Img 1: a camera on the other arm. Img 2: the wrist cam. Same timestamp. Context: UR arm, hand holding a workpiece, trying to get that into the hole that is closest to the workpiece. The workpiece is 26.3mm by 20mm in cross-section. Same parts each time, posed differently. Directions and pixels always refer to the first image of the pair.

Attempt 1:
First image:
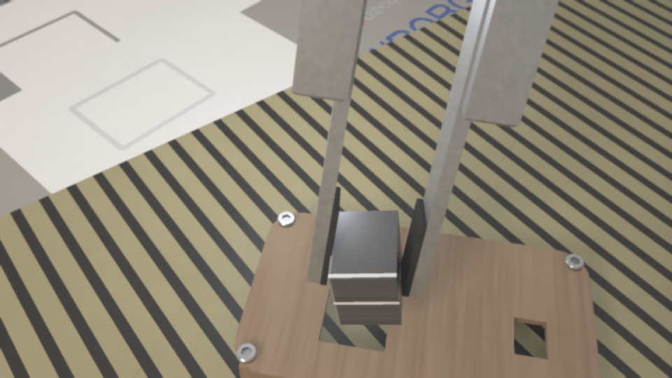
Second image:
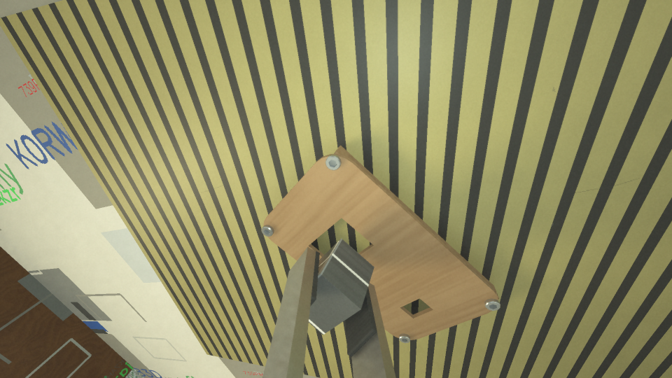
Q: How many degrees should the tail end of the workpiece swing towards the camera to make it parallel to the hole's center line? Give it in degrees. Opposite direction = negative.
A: 0.4

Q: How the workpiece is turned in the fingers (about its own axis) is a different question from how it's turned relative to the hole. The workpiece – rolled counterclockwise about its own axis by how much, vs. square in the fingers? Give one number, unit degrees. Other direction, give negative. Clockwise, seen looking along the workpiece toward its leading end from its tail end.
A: -0.1

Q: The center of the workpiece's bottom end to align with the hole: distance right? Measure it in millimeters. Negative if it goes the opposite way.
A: -4.1

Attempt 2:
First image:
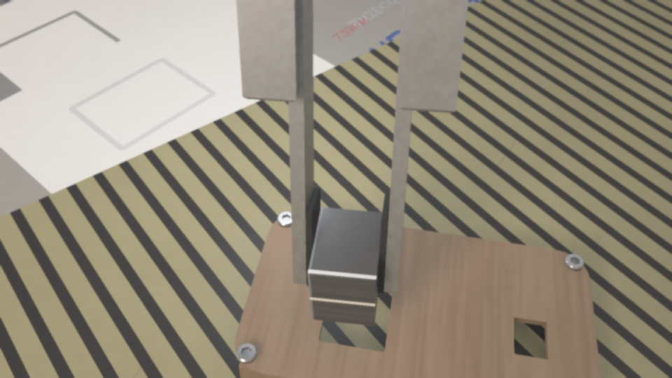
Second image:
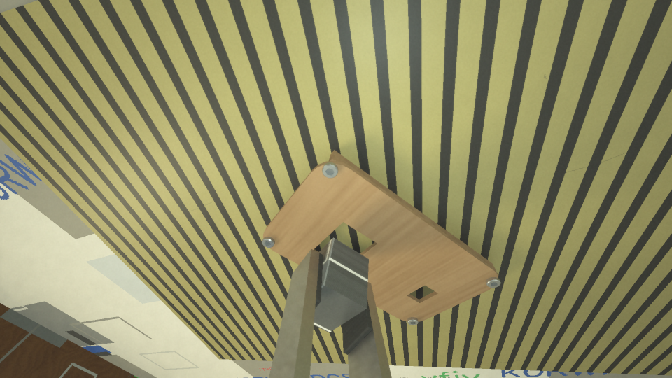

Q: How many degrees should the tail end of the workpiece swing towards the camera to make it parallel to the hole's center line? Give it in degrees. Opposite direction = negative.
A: 0.1

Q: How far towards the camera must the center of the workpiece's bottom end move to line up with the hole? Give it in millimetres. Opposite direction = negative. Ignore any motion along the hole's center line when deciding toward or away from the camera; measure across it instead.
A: 0.3

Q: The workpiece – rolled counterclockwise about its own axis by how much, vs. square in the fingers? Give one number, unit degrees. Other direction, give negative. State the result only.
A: 0.0

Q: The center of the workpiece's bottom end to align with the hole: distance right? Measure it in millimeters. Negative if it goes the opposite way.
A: 3.7
